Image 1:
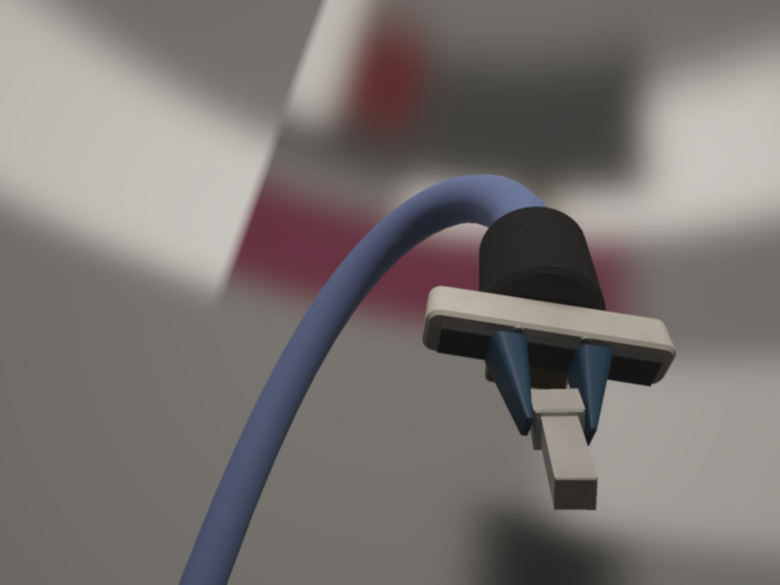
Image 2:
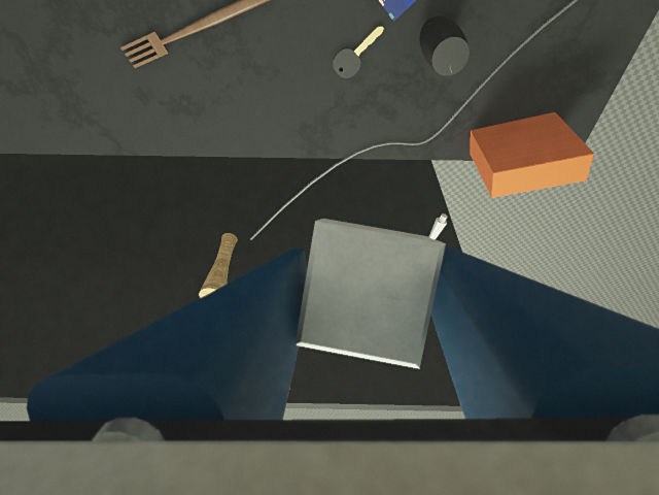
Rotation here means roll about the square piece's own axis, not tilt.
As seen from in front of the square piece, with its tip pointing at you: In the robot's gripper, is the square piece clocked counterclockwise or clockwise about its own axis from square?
counterclockwise

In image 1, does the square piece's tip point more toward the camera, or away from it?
toward

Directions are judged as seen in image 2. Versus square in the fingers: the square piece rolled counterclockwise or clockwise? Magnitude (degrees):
13.0° clockwise
